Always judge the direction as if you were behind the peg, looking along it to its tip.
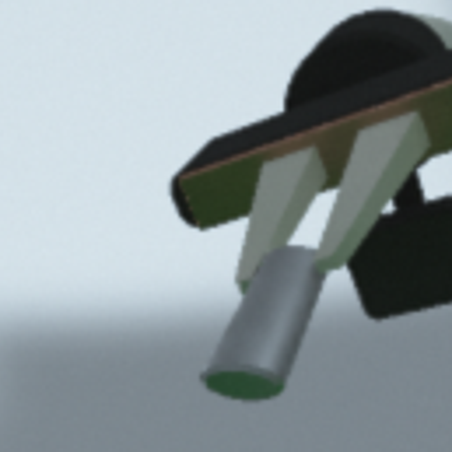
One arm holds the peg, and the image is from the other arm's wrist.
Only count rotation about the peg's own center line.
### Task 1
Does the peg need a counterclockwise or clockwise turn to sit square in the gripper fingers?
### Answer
clockwise
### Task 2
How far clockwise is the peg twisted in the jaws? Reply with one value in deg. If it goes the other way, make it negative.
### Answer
-19
